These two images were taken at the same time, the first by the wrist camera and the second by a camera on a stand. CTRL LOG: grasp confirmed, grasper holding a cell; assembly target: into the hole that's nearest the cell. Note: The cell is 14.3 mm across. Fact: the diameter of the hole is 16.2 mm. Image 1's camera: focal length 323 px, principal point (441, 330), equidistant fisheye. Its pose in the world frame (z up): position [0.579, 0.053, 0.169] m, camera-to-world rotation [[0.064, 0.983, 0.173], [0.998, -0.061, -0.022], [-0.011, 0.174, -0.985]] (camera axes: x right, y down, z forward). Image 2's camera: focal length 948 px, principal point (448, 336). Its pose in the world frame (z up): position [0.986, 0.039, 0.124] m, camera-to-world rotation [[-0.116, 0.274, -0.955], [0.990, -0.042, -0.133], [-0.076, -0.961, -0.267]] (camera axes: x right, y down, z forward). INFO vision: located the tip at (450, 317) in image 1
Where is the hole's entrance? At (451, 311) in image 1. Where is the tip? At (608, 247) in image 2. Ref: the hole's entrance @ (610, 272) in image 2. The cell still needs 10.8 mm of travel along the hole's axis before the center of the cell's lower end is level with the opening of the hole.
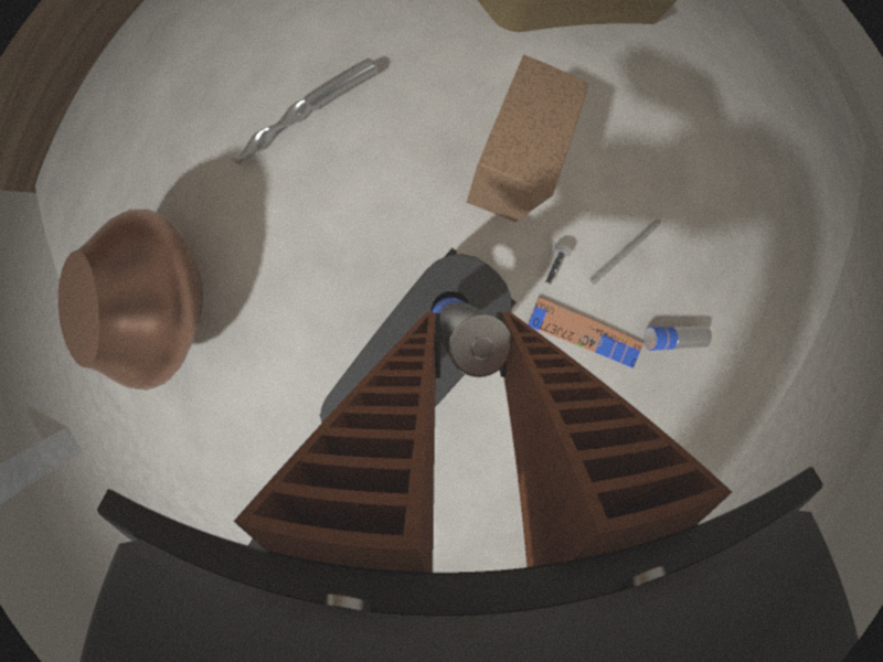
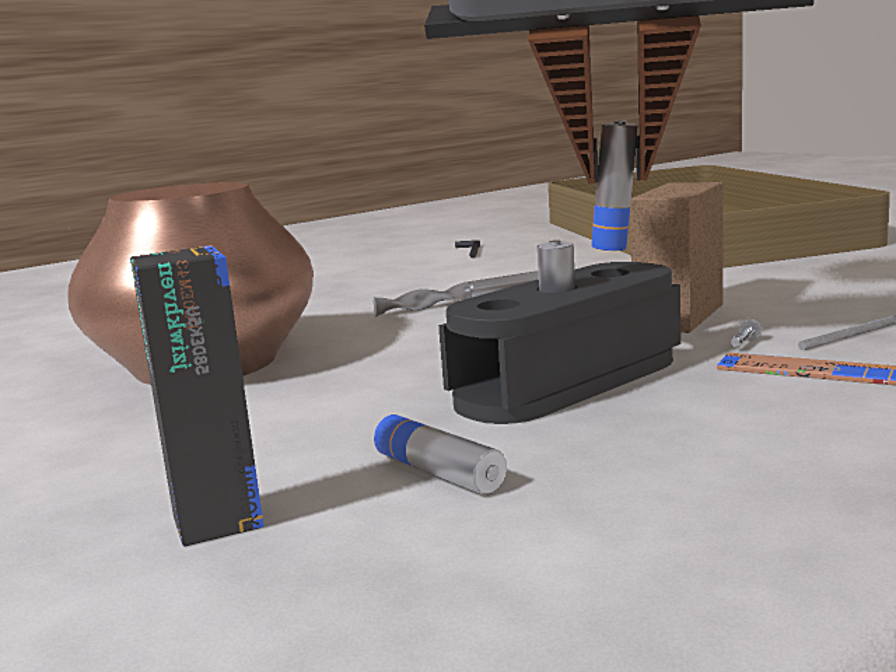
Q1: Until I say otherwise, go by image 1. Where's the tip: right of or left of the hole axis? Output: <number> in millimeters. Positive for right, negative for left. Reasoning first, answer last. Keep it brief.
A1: Tip at (450, 317), hole at (451, 311)
Gap along the axis ≈ 10.8 mm
Pushed straight in, it lands at (450, 313)
Its miss has a component of 0.7 px left
Scale that way ≈ 2.48 px/mm
Offset = 0.7 / 2.48 = 0.3 mm
=> -0.3
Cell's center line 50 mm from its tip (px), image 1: (481, 347)
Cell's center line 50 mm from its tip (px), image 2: (619, 123)
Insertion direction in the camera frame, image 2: [0.08, 0.96, 0.27]
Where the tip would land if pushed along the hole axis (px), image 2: (609, 273)
